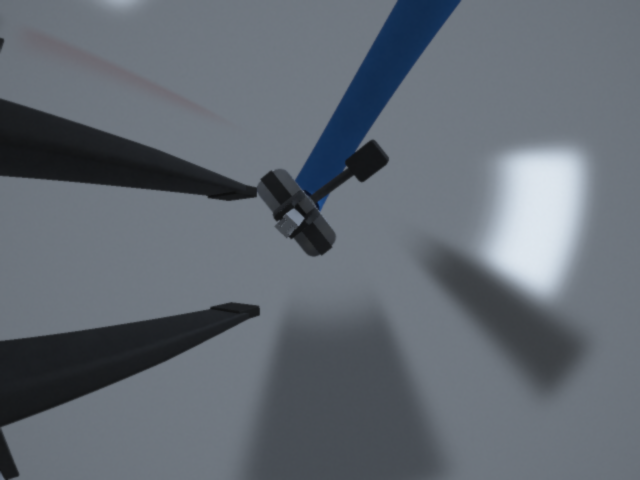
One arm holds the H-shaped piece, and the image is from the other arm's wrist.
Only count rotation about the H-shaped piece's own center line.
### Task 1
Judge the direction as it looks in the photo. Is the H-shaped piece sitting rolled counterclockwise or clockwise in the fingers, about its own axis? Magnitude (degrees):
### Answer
8° counterclockwise
